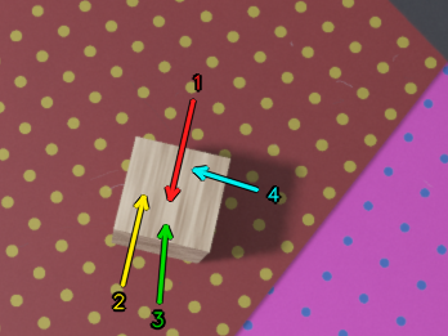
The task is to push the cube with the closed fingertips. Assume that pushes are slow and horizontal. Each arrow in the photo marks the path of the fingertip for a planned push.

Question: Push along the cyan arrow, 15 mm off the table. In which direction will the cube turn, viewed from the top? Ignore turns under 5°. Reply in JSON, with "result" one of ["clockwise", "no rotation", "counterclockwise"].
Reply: {"result": "counterclockwise"}
